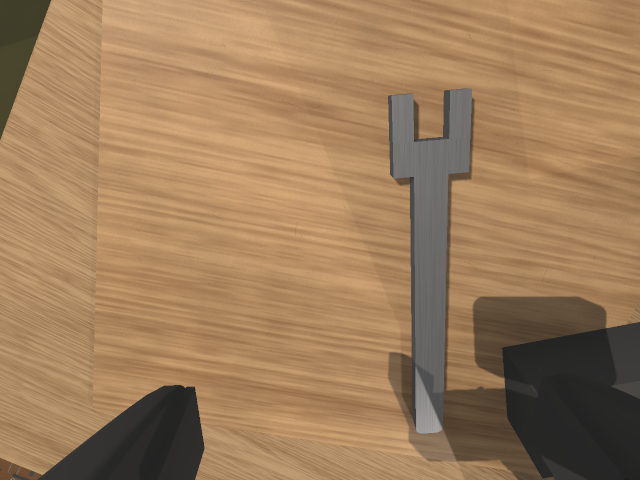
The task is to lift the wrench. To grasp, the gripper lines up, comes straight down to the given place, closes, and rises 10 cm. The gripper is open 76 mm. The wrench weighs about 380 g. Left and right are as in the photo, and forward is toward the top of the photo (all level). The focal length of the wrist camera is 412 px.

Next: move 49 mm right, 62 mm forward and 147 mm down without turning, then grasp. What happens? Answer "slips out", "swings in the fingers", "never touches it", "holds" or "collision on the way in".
swings in the fingers

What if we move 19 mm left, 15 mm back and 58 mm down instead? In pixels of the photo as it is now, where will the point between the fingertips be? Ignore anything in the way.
[297, 329]

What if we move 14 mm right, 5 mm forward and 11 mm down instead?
[418, 362]

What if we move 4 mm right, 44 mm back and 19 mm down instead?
[368, 479]

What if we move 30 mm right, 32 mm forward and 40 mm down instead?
[459, 222]
